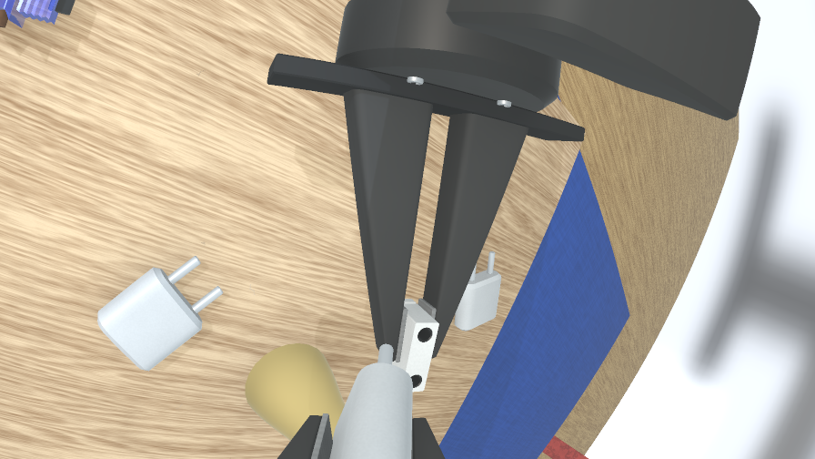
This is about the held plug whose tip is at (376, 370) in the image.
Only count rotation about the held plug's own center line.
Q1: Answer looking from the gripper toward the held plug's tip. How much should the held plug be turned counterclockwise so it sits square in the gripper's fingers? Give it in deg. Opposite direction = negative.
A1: 21
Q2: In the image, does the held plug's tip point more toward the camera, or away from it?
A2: Away
